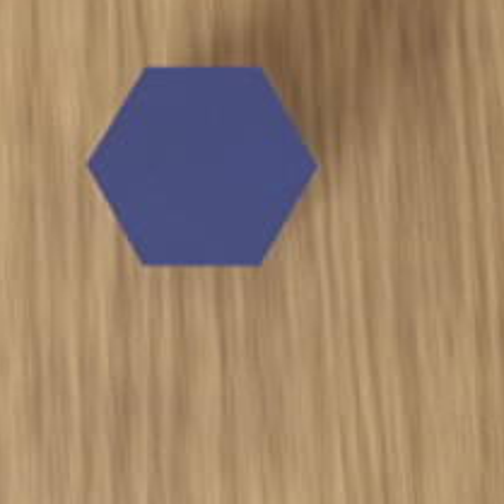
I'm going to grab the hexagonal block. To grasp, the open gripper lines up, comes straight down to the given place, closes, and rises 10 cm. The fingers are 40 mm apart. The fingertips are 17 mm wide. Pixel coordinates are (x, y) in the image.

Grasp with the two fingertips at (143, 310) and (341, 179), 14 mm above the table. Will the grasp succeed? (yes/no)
yes
